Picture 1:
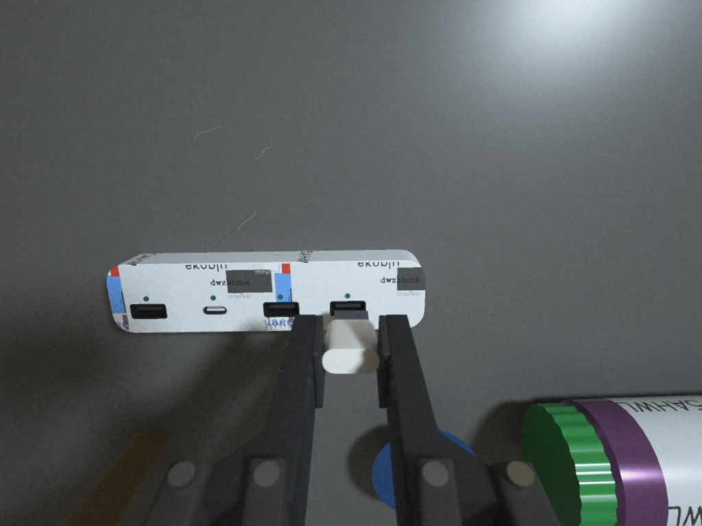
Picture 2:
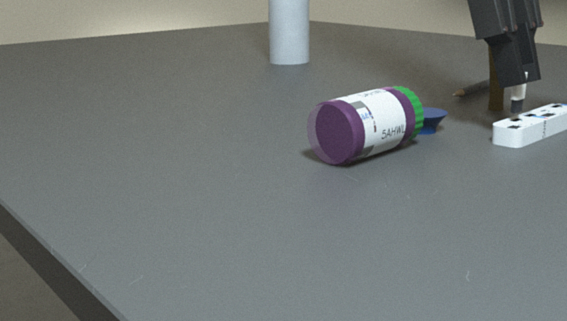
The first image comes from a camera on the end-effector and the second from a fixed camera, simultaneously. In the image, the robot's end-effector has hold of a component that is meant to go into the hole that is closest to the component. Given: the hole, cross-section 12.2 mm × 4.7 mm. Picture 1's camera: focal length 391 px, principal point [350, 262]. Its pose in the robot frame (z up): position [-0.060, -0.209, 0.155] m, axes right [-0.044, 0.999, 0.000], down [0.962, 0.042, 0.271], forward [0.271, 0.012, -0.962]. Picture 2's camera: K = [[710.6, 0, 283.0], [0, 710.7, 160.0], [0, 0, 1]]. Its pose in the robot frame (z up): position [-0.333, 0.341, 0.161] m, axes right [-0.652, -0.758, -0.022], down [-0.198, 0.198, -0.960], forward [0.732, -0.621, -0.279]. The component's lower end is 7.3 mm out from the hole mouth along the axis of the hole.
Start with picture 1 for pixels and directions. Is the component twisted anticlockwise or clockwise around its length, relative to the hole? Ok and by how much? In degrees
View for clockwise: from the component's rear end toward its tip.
clockwise, 1°
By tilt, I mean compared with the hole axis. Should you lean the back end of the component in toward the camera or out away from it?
away
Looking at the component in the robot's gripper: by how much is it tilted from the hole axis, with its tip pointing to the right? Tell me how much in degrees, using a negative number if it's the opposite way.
0
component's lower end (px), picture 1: [351, 316]
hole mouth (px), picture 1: [347, 308]
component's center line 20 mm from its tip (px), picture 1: [351, 339]
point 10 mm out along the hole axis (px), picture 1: [347, 319]
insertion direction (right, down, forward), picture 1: [0.00, -0.27, 0.96]
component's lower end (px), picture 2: [516, 112]
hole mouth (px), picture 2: [516, 120]
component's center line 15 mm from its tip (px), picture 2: [517, 95]
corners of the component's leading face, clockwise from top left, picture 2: [510, 112], [517, 110], [521, 111], [514, 113]
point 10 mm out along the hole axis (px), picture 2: [516, 108]
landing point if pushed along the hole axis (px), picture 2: [515, 120]
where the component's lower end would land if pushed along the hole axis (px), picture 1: [351, 308]
